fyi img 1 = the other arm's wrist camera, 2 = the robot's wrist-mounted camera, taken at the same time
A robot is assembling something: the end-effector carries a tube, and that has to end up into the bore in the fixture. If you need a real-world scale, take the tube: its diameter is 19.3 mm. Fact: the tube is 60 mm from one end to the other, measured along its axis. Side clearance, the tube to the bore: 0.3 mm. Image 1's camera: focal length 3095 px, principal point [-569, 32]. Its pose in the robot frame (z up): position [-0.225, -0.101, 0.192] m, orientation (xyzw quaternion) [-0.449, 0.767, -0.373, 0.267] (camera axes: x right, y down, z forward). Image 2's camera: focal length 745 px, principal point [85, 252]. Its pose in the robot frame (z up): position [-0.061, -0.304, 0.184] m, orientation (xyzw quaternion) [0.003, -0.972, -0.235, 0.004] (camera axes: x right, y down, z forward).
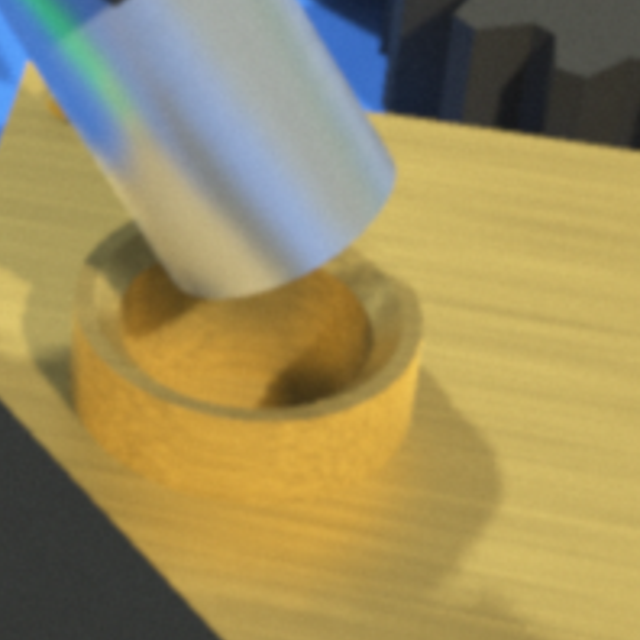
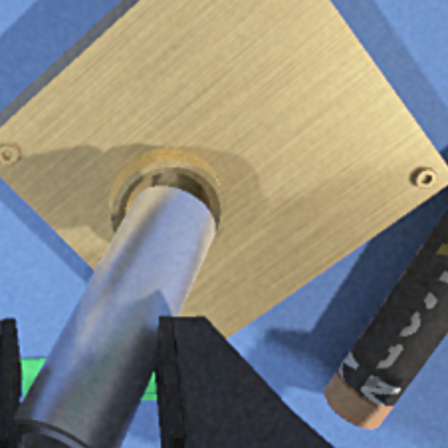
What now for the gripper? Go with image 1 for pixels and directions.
Swing the tube's back end 32° right and 4° closer to the camera, pivoting on its tip. Move the tube 2 mm left and 2 mm closer to the camera. Then guide it straight in.
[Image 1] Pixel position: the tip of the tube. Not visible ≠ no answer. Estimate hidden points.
[280, 215]
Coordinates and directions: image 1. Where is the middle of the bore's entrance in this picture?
[246, 306]
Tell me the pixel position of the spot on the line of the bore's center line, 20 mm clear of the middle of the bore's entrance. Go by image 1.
[267, 105]
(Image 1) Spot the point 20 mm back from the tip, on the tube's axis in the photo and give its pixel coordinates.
[155, 17]
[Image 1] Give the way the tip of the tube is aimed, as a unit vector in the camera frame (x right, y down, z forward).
[0.56, 0.77, 0.30]
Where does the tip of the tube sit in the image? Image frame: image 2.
[173, 220]
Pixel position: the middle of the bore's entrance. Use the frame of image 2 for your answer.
[169, 215]
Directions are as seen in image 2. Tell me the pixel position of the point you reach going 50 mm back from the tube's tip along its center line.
[80, 406]
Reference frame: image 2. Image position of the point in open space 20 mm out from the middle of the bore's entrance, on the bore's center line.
[179, 255]
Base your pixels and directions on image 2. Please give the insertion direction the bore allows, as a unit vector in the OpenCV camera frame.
[-0.01, -0.46, 0.89]
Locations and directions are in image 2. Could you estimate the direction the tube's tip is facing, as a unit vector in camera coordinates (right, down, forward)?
[0.40, -0.69, 0.60]
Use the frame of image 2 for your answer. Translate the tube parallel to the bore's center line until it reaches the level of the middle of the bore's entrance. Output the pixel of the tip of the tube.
[169, 205]
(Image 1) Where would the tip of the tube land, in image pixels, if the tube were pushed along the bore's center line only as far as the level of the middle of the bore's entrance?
[271, 294]
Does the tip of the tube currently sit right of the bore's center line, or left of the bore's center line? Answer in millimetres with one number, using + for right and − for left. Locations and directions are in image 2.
1
